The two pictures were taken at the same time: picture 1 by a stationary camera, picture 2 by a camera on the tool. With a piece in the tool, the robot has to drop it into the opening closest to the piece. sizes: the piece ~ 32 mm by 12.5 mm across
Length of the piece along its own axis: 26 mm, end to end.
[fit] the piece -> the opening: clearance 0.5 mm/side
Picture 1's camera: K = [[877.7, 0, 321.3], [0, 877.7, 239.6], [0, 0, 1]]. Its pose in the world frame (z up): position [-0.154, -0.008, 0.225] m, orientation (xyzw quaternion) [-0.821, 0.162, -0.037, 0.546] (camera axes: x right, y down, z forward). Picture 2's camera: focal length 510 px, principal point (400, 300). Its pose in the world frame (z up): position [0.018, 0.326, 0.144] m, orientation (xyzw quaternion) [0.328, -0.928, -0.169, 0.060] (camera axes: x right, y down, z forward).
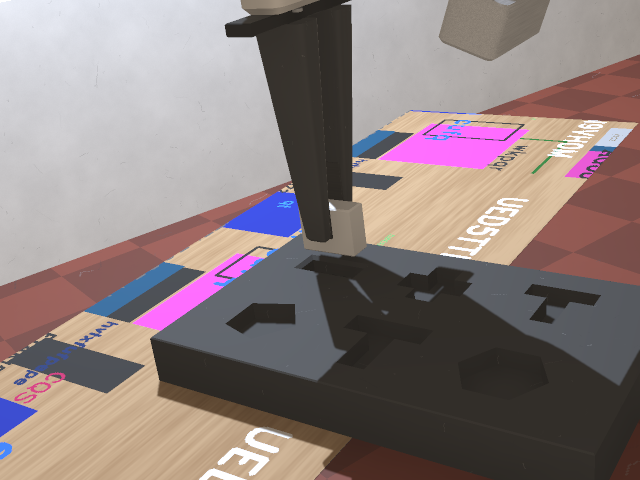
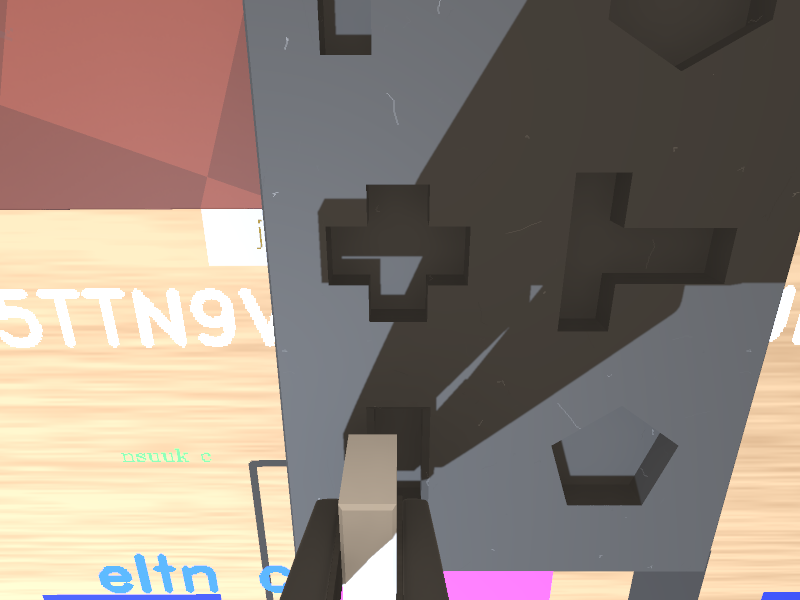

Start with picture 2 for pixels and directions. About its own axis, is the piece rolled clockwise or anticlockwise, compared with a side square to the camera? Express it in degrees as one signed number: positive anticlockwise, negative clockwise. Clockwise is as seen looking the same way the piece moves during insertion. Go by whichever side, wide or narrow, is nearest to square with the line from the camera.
4
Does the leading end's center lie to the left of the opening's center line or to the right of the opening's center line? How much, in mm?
Left, 6.6 mm
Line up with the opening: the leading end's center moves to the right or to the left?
Right
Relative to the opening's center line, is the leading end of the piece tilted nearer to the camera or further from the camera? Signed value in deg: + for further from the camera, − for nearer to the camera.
-1
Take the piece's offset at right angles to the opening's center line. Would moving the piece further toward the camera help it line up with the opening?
Yes
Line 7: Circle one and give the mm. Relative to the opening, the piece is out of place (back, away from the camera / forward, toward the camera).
Back, away from the camera, 0.9 mm
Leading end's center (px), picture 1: (335, 248)
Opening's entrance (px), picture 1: (331, 266)
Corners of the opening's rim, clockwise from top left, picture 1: (299, 266), (312, 256), (364, 265), (351, 276)
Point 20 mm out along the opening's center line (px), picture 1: (327, 231)
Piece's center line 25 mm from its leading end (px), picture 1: (329, 205)
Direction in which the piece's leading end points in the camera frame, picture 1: [0.13, 0.91, 0.39]
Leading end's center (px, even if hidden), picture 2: (374, 481)
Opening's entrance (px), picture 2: (398, 462)
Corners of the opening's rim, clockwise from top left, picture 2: (373, 413), (423, 413), (421, 508), (375, 508)
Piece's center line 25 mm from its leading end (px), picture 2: (369, 558)
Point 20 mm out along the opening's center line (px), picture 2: (398, 515)
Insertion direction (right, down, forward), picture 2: [0.00, -0.35, 0.94]
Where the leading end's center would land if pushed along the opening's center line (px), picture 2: (375, 464)
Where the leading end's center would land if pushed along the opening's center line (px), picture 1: (336, 260)
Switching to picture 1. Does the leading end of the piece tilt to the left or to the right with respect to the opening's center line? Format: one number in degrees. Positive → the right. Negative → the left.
1
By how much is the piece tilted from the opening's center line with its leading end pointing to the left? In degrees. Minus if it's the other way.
-1
